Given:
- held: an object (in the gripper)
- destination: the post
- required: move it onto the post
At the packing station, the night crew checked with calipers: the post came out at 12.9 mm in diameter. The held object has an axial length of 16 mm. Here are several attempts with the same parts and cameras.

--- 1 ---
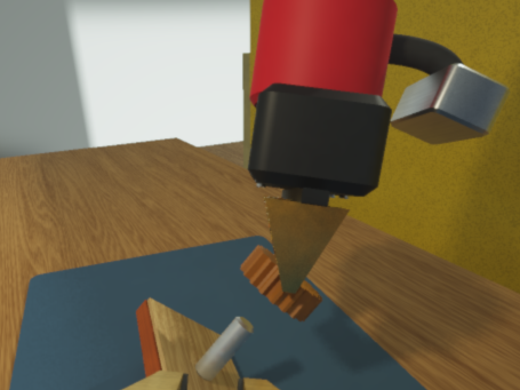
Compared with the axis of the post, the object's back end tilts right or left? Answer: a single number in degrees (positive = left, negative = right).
0
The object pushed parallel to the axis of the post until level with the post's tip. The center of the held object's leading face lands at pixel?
[246, 322]

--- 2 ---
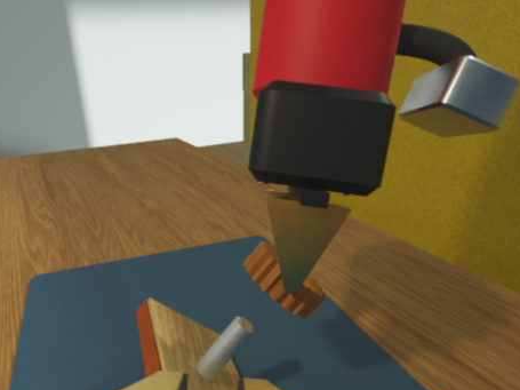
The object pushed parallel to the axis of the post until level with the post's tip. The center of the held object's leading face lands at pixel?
[246, 322]

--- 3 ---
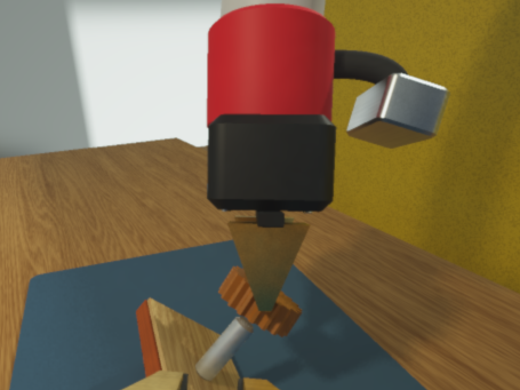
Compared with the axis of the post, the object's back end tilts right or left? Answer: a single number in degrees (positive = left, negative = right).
7
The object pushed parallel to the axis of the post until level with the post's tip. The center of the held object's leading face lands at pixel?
[245, 320]
